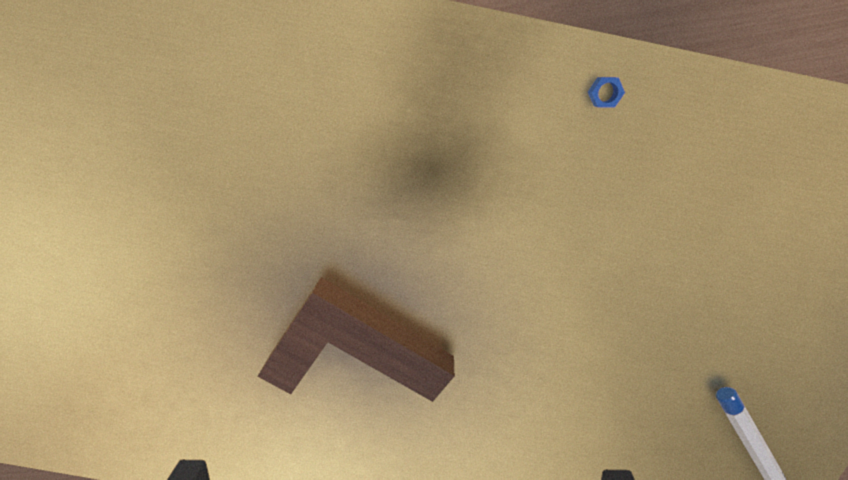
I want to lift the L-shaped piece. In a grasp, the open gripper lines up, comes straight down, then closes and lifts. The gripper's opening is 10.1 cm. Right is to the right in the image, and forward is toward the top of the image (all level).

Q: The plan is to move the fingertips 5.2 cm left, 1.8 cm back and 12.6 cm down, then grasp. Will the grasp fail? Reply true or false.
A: true
